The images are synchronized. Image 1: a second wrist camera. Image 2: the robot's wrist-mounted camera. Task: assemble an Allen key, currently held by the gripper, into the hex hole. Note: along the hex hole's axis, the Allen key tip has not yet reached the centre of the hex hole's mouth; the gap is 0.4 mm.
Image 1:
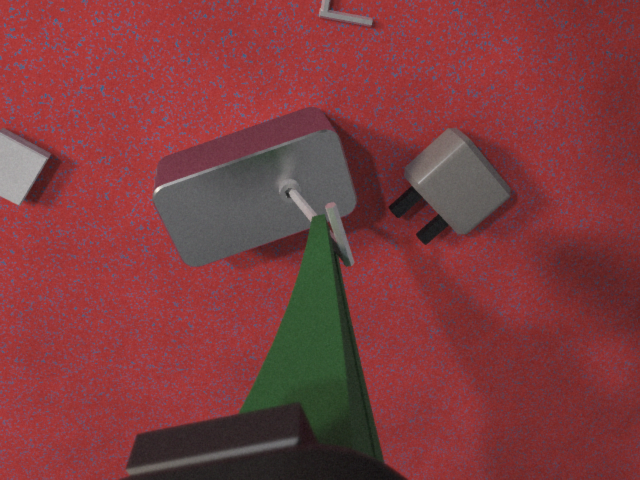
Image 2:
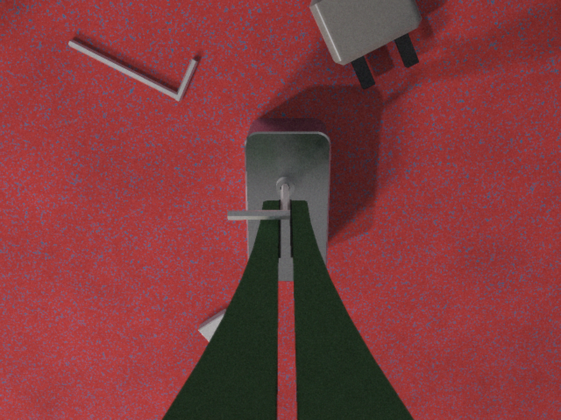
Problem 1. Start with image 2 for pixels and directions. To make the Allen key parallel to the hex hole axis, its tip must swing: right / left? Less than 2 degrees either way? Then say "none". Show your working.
Tip at (285, 186)
50 mm back along its center line: (285, 210)
If it were straight, that would be at (284, 230)
The difference has a component of 0.7 px right
At about 2.73 px/mm, that's 0.7 / 2.73 = 0.3 mm
Its rear end leans asin(0.3 / 50) = 0° that way
Answer: none
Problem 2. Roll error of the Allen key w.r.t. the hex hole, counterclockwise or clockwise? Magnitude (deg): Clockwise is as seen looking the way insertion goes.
Unclear from this view: probably between 21 degrees clockwise and 9 degrees counterclockwise. A closer look or another angle would help.
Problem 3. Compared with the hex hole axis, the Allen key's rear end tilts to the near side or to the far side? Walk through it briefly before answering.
Tip at (285, 186)
50 mm back along its center line: (285, 210)
If it were straight, that would be at (284, 230)
The difference has a component of 20.0 px to the near side
At about 2.52 px/mm, that's 20.0 / 2.52 = 7.9 mm
Its rear end leans asin(7.9 / 50) = 9° that way, so its tip points to the far side
Answer: near side
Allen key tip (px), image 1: (292, 192)
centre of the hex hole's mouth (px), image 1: (290, 193)
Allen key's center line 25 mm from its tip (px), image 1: (313, 217)
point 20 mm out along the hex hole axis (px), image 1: (298, 215)
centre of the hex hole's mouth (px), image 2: (285, 188)
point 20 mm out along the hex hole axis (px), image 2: (284, 203)
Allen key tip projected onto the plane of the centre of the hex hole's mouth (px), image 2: (285, 186)
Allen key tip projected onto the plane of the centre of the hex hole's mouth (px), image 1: (292, 192)
